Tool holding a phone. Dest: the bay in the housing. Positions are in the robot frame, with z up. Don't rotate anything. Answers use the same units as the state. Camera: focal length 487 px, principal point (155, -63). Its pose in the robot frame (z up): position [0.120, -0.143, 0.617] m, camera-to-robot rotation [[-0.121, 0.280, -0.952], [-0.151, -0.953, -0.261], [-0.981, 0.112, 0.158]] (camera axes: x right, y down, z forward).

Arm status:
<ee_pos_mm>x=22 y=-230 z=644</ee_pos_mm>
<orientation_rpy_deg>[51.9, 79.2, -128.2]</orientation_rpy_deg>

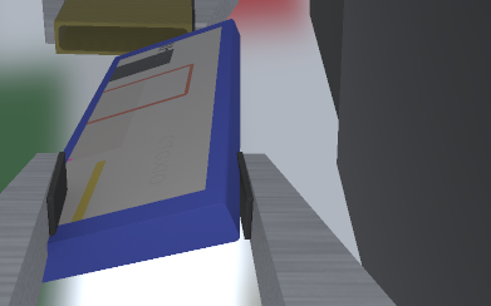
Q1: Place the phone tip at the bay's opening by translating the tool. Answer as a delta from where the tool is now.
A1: x=-8 y=2 z=23
